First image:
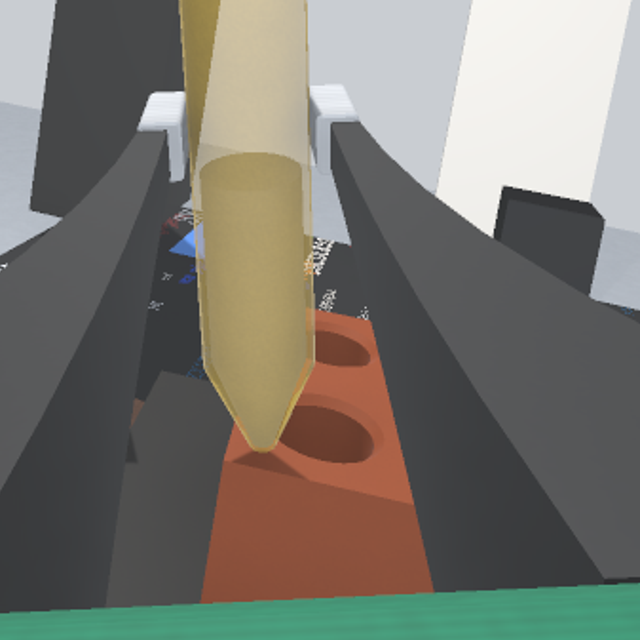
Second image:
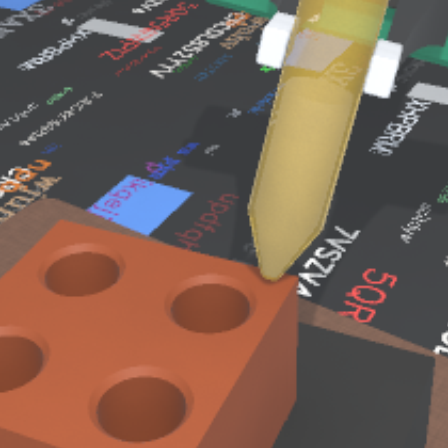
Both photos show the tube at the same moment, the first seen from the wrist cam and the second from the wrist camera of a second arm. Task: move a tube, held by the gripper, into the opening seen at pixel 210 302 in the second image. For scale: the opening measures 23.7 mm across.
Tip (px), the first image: [262, 442]
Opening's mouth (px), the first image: [324, 425]
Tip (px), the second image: [270, 275]
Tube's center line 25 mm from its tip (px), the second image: [289, 203]
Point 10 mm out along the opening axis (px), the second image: [209, 275]
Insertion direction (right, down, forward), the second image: [0.04, 0.87, 0.49]
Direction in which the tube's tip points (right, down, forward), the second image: [-0.19, 0.89, 0.41]
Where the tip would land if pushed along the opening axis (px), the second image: [270, 281]
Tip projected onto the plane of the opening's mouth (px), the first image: [261, 453]
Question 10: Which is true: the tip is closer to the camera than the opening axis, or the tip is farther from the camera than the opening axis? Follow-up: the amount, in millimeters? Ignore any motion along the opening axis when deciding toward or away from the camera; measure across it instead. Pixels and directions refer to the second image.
9.9 mm farther
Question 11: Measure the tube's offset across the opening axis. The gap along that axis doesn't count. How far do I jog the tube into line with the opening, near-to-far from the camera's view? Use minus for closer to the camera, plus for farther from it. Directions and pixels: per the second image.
-9.9 mm
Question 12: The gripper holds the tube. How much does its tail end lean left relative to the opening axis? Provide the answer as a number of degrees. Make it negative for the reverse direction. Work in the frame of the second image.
-13
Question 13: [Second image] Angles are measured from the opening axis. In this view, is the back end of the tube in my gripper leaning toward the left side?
No
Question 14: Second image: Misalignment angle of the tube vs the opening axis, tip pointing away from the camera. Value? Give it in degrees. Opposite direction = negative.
-6
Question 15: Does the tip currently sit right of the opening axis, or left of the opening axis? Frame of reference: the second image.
Right
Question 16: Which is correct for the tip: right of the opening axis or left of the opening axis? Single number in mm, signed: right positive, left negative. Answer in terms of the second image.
18.1
